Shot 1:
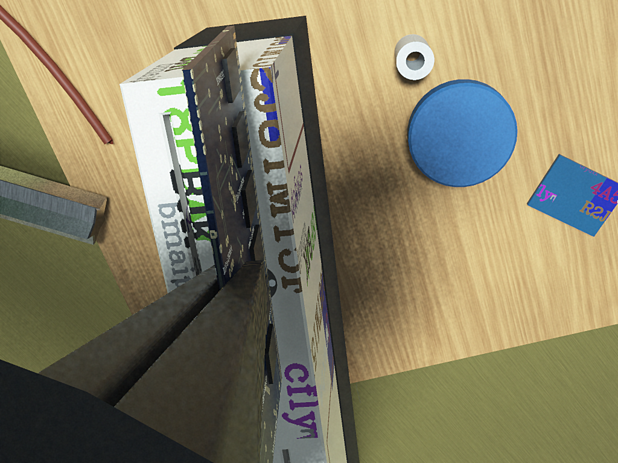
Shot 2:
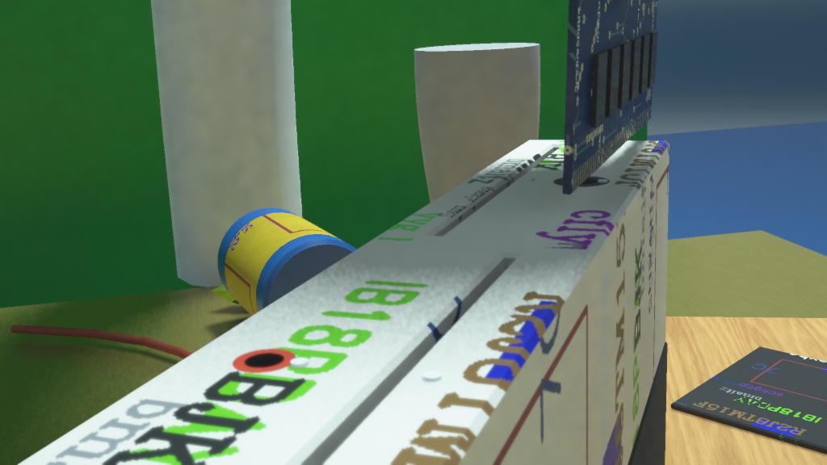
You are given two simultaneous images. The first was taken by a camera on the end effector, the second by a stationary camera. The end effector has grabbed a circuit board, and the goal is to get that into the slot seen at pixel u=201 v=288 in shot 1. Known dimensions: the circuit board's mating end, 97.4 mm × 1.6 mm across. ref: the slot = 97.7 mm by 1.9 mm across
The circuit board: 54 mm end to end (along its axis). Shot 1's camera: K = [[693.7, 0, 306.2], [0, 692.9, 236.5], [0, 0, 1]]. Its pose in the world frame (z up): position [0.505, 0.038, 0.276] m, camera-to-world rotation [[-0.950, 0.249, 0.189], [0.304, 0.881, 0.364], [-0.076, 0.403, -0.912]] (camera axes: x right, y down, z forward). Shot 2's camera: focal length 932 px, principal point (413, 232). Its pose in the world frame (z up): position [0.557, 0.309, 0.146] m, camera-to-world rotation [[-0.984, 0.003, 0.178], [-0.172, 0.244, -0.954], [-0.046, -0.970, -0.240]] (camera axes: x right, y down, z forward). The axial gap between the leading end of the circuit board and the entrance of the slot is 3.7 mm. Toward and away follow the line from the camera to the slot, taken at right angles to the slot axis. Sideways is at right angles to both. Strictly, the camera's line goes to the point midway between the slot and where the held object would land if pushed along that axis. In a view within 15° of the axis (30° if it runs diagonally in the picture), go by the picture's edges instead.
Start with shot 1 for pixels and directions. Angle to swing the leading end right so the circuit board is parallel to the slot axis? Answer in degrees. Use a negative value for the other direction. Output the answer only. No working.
2

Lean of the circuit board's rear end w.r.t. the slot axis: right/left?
Right

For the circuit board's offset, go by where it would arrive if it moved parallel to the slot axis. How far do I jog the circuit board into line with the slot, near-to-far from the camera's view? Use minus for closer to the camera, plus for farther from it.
+27.0 mm

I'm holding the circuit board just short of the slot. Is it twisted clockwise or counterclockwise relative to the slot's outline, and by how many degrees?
Clockwise, 2 degrees.

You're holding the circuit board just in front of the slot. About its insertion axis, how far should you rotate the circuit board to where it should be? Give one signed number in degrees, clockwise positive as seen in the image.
-2°

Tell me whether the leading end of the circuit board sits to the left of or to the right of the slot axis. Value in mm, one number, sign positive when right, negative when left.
7.0

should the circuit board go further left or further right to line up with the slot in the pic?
further left
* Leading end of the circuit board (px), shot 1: (257, 221)
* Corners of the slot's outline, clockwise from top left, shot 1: (163, 124), (170, 123), (232, 423), (226, 423)
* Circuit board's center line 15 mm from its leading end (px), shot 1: (251, 245)
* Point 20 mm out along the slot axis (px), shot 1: (184, 325)
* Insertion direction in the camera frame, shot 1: [0.08, -0.40, 0.91]
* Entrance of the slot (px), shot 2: (509, 179)
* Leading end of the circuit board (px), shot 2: (615, 149)
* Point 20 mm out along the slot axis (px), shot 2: (507, 86)
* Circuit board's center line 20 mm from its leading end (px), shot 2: (619, 59)
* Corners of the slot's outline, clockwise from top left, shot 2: (434, 231), (551, 145), (559, 146), (444, 231)
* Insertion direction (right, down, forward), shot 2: [0.05, 0.97, 0.24]
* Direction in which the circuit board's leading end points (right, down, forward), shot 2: [0.01, 0.96, 0.26]
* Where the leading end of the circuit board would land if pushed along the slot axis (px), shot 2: (615, 165)
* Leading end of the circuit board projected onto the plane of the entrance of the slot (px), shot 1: (259, 215)

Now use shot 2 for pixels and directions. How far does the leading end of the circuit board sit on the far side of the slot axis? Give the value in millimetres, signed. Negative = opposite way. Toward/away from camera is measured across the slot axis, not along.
15.5

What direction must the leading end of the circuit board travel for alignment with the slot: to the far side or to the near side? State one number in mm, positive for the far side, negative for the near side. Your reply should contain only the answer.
-15.5
